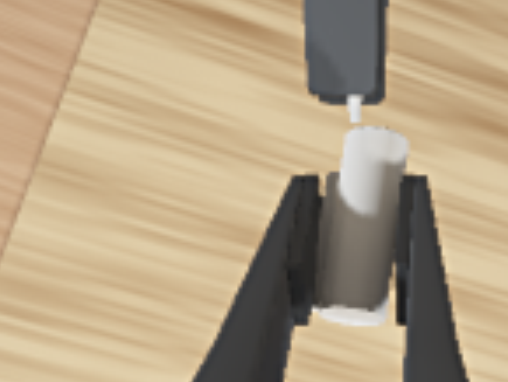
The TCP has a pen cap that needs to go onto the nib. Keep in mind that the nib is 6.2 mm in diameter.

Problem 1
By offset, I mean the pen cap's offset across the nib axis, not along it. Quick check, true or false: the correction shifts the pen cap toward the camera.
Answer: False
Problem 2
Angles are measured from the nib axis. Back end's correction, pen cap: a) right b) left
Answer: a
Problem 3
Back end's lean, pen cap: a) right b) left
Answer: b
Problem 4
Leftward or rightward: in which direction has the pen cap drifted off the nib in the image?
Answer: Rightward
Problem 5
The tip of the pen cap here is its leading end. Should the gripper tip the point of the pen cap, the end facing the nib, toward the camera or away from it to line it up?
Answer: Toward the camera
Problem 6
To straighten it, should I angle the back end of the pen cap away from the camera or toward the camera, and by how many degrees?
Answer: Away from the camera, 13 degrees
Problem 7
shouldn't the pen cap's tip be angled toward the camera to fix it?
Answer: yes
